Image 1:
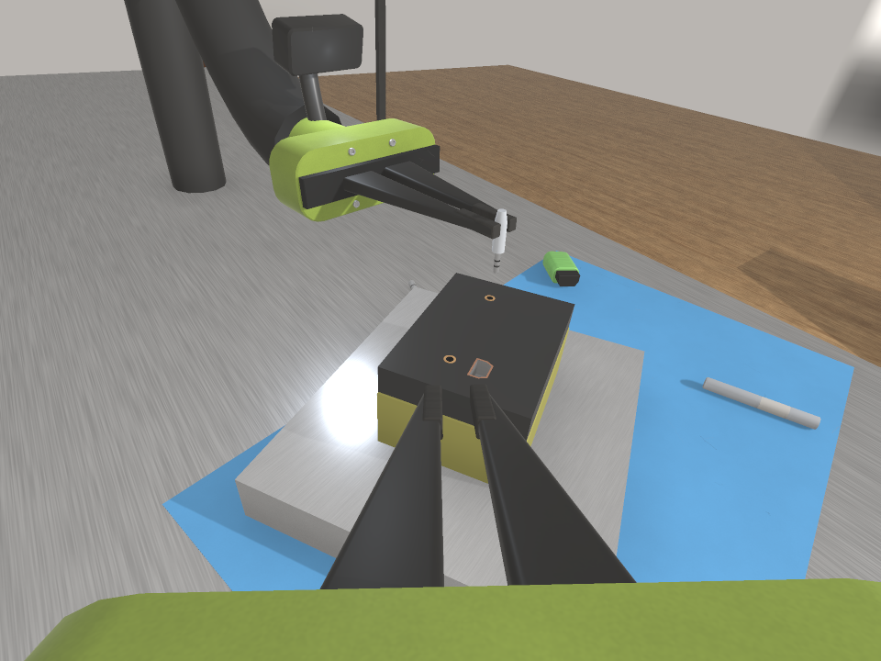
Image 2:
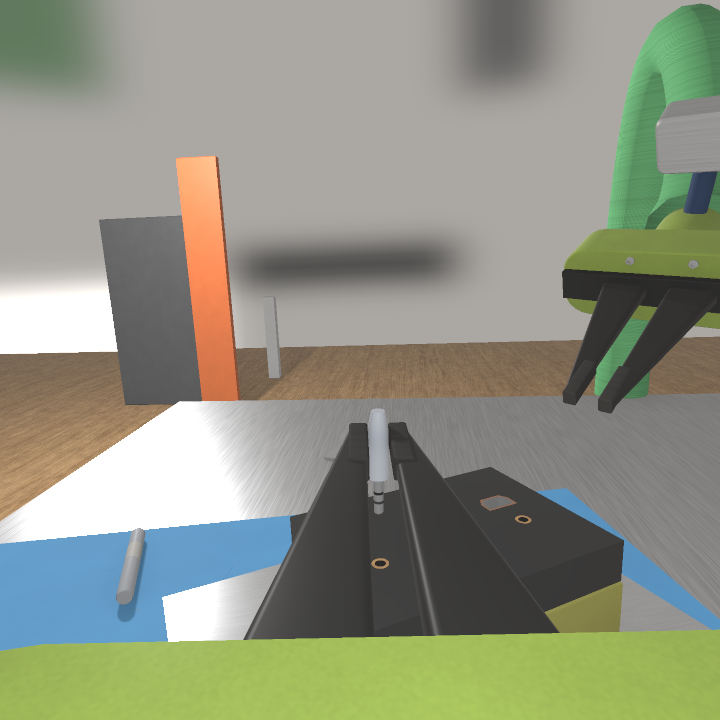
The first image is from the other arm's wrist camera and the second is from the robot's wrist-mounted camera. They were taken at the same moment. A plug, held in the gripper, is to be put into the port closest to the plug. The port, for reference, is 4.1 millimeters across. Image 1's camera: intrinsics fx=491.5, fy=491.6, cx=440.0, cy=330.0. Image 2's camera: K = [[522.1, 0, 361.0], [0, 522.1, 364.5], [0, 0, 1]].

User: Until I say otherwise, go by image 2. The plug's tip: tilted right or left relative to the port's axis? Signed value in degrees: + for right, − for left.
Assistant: -1

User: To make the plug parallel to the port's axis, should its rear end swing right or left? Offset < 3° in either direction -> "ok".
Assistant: ok

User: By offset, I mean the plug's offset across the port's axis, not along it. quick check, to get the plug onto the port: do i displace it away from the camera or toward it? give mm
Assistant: toward the camera, 1.8 mm

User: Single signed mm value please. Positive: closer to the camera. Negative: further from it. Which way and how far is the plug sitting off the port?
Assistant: -1.8

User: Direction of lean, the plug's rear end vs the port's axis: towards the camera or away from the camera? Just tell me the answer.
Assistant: towards

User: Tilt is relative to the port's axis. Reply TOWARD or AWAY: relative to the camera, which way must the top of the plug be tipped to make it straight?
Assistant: AWAY

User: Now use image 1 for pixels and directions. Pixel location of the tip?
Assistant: [495, 272]

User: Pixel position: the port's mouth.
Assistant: [489, 298]

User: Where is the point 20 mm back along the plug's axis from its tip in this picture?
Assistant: [498, 241]

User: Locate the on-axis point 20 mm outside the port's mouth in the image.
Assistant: [494, 269]

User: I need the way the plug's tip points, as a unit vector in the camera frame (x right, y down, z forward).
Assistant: [-0.02, 0.81, 0.59]

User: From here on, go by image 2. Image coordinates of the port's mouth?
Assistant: [380, 563]

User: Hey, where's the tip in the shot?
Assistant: [378, 512]

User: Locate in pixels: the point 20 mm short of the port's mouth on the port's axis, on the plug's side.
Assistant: [378, 513]

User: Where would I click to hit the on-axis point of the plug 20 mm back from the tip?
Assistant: [378, 461]

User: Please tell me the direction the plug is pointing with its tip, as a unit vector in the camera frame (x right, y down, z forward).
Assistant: [0.02, 0.97, 0.25]

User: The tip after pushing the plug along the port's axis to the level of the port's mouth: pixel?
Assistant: [380, 560]

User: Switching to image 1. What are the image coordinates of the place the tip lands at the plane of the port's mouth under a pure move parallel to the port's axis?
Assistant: [491, 299]
